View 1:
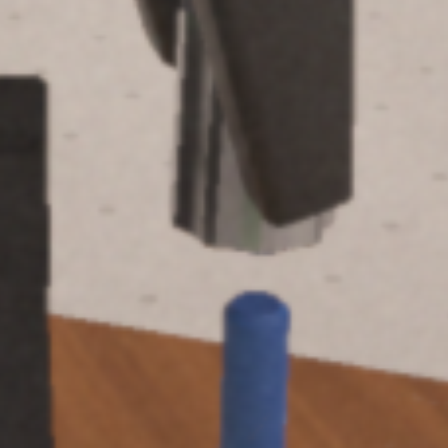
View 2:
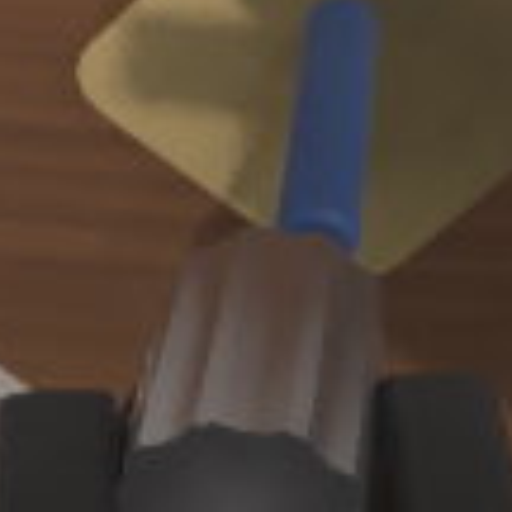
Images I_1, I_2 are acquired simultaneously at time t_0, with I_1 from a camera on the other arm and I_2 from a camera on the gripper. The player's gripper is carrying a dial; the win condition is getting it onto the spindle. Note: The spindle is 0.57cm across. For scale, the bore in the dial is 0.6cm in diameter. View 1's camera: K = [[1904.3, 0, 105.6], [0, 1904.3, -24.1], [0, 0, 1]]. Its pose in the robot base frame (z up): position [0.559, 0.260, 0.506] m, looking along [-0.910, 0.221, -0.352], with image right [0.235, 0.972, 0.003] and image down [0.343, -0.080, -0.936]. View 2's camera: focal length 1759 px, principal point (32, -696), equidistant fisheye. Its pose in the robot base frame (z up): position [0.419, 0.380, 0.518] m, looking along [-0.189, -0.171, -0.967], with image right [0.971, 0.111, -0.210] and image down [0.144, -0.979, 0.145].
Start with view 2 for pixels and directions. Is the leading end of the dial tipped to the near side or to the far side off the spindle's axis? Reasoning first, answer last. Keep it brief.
If it were straight, the dial would be seen about 41° from end-on
It's seen about 39° from end-on
Its back end leans 41 - 39 = 2° to the near side, so its leading end points to the far side
Answer: Far side

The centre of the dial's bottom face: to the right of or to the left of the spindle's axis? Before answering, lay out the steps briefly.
Leading end at (275, 309), spindle at (315, 245)
Gap along the axis ≈ 6.9 mm
Pushed straight on, it lands at (285, 243)
Its miss has a component of 30.5 px left
Scale that way ≈ 15.29 px/mm
Offset = 30.5 / 15.29 = 2.0 mm
Answer: Left
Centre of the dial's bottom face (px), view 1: (249, 218)
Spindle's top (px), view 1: (257, 302)
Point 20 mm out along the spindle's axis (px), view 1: (264, 83)
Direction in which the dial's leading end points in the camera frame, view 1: [-0.04, 0.95, 0.32]
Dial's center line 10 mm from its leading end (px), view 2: (256, 410)
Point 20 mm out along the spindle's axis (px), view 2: (287, 455)
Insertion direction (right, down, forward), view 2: [0.21, -0.15, 0.97]
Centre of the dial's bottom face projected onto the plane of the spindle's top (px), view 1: (247, 291)

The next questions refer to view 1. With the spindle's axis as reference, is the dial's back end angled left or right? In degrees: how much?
2° right
